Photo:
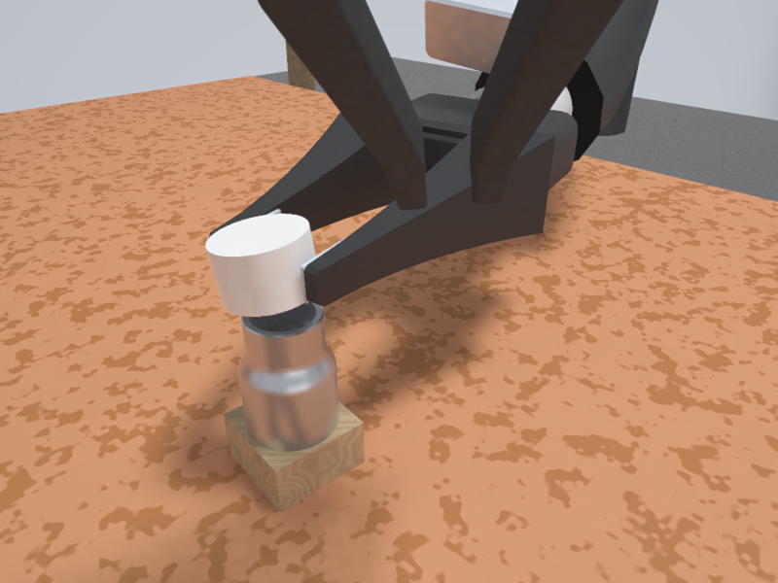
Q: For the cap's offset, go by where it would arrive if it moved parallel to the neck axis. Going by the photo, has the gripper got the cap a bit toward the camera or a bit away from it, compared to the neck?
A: A bit toward the camera, 1 mm.

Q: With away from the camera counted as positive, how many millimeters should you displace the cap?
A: 1 mm

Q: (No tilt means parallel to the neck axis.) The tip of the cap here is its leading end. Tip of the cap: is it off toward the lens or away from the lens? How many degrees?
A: Toward the lens, 3°

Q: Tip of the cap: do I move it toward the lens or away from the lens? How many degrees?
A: Away from the lens, 3°

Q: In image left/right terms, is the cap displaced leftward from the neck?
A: Yes

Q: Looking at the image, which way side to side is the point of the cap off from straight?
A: Right

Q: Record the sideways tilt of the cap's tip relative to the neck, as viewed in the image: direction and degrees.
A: Right, 8°
